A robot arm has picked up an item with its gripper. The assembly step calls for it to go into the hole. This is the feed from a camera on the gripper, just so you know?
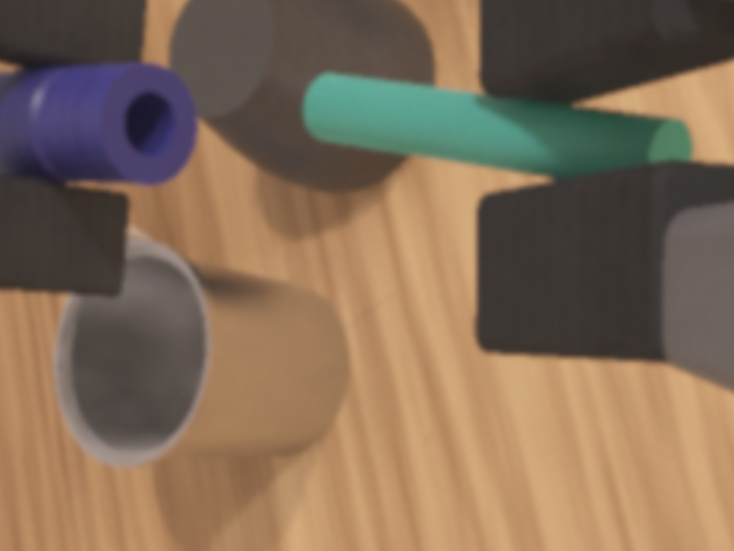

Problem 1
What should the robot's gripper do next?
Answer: Tilt the item's back end 7 degrees up in the image, pivoting on its leading end. Move the item 1.1 mm down in the image and 3.1 mm away from the camera. Then slide it straight in.
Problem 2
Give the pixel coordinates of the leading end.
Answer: (327, 107)
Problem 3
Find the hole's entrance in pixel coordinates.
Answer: (150, 124)
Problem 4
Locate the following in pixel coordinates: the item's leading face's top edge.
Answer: (329, 74)
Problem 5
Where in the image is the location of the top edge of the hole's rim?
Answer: (149, 91)
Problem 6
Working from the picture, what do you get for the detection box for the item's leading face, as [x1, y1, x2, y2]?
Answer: [303, 74, 350, 140]
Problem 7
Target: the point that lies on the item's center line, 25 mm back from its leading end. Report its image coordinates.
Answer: (633, 152)
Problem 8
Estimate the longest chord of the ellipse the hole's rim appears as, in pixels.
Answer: 66 px
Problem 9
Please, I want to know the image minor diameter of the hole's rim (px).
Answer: 52 px
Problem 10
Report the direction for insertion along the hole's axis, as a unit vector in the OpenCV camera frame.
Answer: [-0.74, -0.09, 0.67]
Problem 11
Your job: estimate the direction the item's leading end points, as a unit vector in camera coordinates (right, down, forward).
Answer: [-0.73, -0.20, 0.65]
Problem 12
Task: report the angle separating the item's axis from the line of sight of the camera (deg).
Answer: 44 degrees
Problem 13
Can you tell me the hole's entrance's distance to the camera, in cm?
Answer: 11.9 cm
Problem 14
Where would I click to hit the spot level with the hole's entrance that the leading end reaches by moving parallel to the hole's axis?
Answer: (118, 111)
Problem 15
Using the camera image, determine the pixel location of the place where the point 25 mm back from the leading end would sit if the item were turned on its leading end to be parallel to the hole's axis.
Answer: (638, 101)
